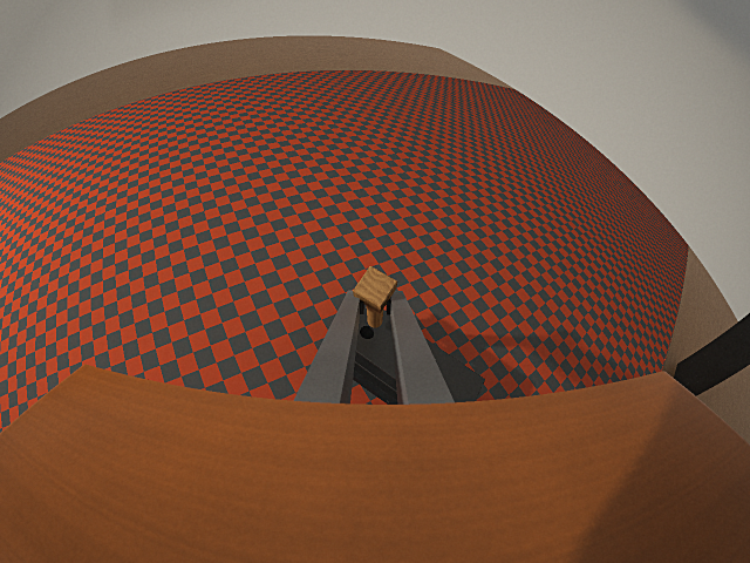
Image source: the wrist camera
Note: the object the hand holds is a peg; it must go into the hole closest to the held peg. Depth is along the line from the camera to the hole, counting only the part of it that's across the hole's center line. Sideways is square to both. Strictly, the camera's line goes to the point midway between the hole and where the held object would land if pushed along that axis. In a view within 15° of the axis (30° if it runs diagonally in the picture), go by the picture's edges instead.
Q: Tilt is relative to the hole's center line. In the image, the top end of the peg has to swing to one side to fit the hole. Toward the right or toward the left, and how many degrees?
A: Toward the right, 6°
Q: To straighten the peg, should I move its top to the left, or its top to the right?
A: Top to the right
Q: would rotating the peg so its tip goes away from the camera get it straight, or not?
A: no
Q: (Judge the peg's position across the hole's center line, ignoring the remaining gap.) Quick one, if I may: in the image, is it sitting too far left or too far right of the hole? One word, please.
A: right
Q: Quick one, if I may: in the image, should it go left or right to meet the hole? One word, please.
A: left
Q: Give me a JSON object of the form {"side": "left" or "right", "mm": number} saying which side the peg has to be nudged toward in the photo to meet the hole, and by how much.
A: {"side": "left", "mm": 1.8}
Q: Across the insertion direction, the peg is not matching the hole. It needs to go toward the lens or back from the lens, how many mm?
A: Toward the lens, 6.1 mm.
